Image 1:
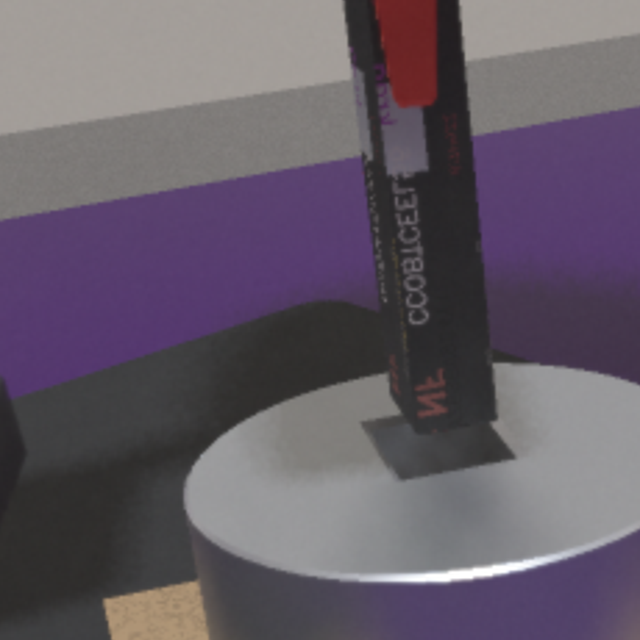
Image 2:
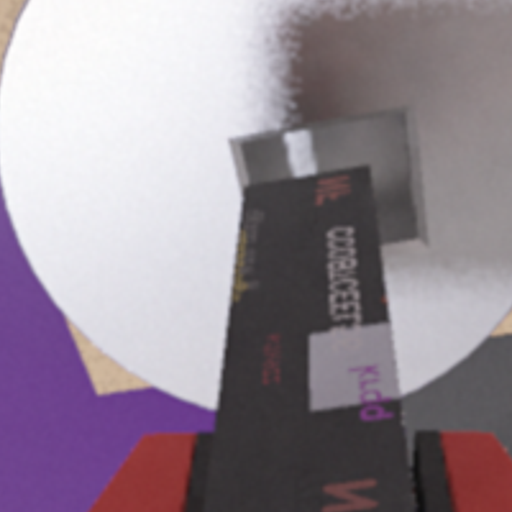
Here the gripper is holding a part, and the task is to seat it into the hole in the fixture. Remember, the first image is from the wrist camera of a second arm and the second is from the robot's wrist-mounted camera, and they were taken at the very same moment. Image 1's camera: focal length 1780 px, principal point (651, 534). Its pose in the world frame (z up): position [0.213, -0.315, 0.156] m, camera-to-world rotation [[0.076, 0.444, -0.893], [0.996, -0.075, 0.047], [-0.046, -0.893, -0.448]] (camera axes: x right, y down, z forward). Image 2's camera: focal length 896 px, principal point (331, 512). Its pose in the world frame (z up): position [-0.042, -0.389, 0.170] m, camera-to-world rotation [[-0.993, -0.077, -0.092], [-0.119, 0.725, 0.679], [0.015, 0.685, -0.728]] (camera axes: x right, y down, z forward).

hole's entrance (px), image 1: (442, 438)
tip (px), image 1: (443, 410)
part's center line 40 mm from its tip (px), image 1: (416, 159)
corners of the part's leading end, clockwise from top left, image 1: (390, 398), (468, 384), (498, 421), (416, 436)
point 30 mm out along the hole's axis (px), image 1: (423, 259)
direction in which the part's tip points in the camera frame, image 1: [0.05, 0.90, 0.44]
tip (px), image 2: (314, 218)
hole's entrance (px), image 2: (332, 196)
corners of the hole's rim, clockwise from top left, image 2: (238, 145), (406, 116), (419, 243), (267, 268)
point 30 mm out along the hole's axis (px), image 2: (336, 303)
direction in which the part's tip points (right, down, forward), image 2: [-0.02, -0.69, 0.73]
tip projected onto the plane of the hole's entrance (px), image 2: (314, 200)
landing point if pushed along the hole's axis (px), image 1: (447, 444)

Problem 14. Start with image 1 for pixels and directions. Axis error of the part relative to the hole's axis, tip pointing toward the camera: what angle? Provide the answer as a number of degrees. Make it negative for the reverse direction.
0.3

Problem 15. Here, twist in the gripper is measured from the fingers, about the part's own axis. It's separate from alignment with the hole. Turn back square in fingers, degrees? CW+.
+9.8°

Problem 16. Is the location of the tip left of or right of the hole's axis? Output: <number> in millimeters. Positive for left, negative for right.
-1

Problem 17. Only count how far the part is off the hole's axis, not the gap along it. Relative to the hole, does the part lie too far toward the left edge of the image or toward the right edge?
It lies too far toward the right edge.

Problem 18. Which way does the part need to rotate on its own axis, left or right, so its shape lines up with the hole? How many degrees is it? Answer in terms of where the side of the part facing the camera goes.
0.0°

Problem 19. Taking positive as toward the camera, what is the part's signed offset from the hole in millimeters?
+3 mm

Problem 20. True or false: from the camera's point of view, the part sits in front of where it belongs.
True
